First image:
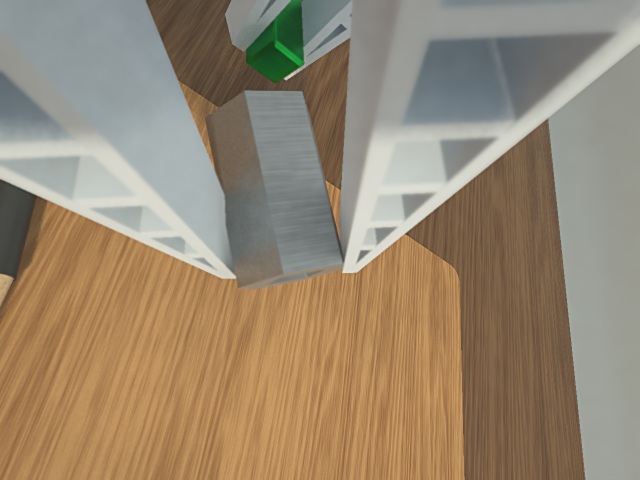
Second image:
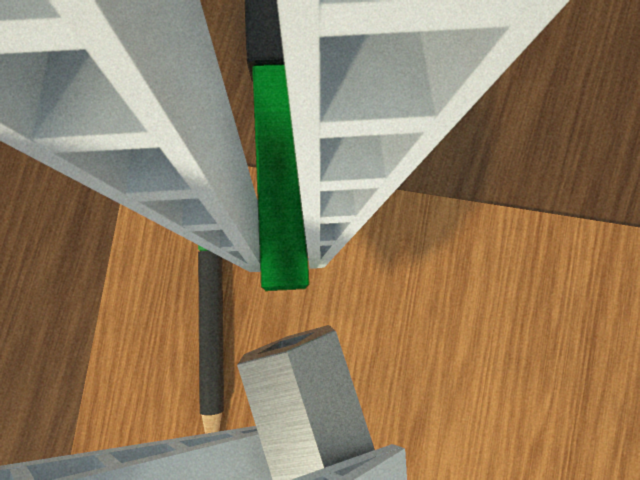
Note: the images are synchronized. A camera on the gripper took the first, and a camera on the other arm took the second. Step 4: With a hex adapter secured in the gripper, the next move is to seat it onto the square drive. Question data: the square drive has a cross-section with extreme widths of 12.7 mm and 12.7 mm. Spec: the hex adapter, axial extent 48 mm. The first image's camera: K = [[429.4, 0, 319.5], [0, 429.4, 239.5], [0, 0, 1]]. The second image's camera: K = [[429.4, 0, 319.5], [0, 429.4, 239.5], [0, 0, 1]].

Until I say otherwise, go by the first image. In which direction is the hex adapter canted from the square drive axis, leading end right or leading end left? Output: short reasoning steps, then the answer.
Leading end at (260, 116)
30 mm back along its center line: (281, 215)
If it were straight, that would be at (259, 210)
The difference has a component of 21.8 px right
At about 3.73 px/mm, that's 21.8 / 3.73 = 5.8 mm
Its tail end leans asin(5.8 / 30) = 11° that way, so its leading end points left
Answer: left
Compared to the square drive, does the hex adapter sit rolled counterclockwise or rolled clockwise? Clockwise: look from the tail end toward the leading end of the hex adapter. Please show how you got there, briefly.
Across its leading end, its midline runs from (208, 116) to (307, 115)
Matched to the square drive, that would run from (219, 103) to (294, 126)
So it's rolled about 28° counterclockwise
Answer: counterclockwise
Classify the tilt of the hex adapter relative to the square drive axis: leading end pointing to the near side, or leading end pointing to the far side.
near side
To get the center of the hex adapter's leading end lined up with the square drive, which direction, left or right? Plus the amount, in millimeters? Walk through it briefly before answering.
Leading end at (260, 116), square drive at (275, 66)
Gap along the axis ≈ 15.1 mm
Pushed straight on, it lands at (260, 74)
Its miss has a component of 15.1 px left
Scale that way ≈ 3.39 px/mm
Offset = 15.1 / 3.39 = 4.5 mm
Answer: right, 4.5 mm
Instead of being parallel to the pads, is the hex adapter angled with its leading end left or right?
left
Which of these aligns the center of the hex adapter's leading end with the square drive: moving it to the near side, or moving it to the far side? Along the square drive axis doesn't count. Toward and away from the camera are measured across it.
near side
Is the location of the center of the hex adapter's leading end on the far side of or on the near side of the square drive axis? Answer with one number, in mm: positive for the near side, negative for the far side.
-3.7
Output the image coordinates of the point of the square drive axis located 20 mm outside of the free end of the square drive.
(276, 122)
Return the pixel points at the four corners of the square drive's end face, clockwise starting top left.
(249, 65), (274, 46), (300, 66), (275, 84)
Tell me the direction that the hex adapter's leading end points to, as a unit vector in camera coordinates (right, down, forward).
[-0.22, -0.96, 0.16]
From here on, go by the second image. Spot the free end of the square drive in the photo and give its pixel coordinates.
(286, 289)
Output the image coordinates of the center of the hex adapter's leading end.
(286, 342)
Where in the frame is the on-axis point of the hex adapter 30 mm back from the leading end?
(319, 446)
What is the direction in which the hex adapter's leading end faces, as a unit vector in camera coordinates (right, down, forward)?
[-0.31, -0.95, 0.08]
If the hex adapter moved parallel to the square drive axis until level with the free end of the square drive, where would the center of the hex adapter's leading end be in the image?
(284, 289)
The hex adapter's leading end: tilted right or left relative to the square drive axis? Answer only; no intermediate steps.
left
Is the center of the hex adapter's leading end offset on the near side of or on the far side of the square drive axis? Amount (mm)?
far side, 5.8 mm
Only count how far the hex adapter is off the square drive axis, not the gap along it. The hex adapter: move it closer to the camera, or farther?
Closer
